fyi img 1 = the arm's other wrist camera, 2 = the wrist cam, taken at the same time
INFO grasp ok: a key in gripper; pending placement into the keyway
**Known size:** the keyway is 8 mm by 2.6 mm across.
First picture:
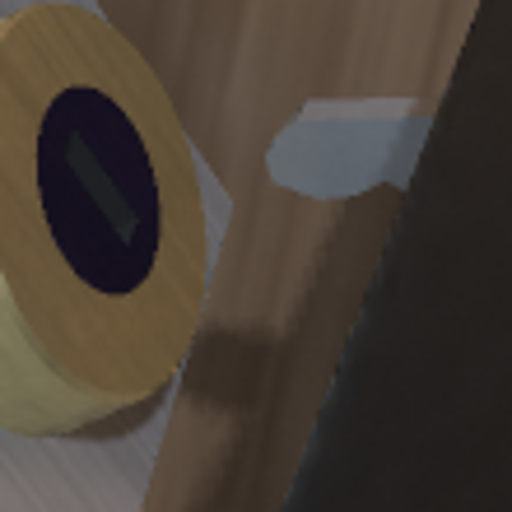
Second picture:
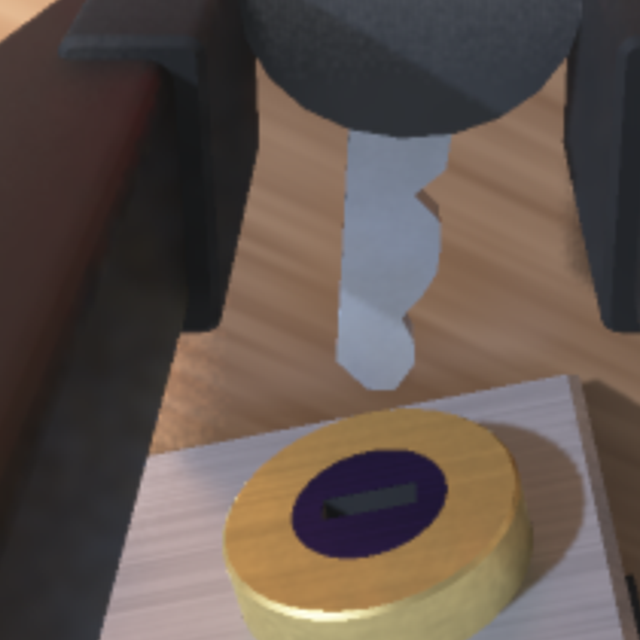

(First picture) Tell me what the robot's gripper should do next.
Tilt the key's rear end 20° up in the image and 3° away from the camera, pivoting on its tip. Move the key 2.9 mm up in the image and 2.1 mm towards the camera. Then guide it straight in.
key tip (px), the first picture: (274, 158)
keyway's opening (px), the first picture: (100, 187)
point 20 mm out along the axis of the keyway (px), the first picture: (364, 66)
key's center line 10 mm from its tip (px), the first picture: (416, 155)
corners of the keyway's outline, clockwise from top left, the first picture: (74, 128), (138, 218), (127, 247), (61, 155)
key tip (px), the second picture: (381, 380)
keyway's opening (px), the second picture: (369, 501)
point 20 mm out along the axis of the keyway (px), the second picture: (311, 298)
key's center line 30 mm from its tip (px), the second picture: (404, 73)
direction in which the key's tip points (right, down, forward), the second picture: [-0.07, 0.82, 0.57]
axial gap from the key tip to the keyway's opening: 11.1 mm
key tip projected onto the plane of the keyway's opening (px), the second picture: (410, 490)
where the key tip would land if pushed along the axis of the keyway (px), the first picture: (130, 224)
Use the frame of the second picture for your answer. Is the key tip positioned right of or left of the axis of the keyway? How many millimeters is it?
right, 3.5 mm
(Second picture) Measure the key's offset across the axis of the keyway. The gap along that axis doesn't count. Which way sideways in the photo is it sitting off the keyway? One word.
right
